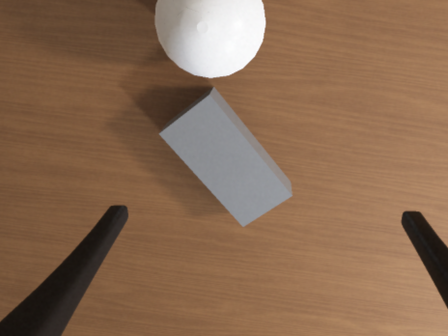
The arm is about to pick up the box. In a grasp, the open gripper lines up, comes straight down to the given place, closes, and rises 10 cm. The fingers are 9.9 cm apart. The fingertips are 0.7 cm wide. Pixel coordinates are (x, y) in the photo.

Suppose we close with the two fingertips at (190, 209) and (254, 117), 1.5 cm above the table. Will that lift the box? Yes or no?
Yes
